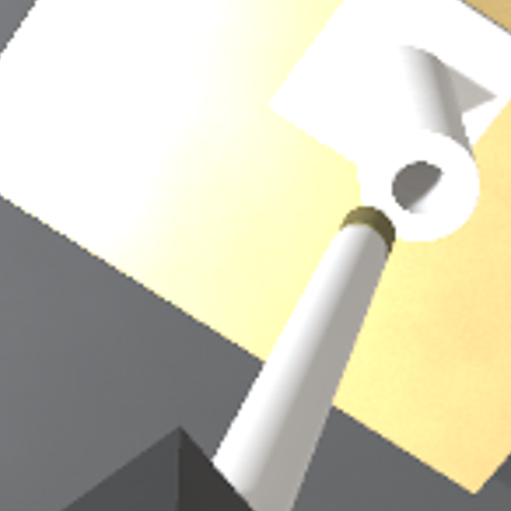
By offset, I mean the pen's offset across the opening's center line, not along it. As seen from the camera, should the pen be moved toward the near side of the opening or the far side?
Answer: near
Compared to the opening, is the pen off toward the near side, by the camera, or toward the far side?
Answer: Toward the far side, 2.0 mm.
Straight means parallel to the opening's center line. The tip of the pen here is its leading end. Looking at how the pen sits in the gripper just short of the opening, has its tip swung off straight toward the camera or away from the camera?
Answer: Its tip has swung 11.5° away from the camera.
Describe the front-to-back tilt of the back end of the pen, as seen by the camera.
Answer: Leaning toward the camera
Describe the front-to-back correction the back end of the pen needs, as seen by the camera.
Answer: Leaning away from the camera
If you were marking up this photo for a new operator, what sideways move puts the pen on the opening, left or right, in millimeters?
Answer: Right, 7.8 mm
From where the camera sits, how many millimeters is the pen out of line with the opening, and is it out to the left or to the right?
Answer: 7.8 mm, to the left
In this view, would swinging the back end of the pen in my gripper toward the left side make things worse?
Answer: Yes
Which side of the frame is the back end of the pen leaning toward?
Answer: Left
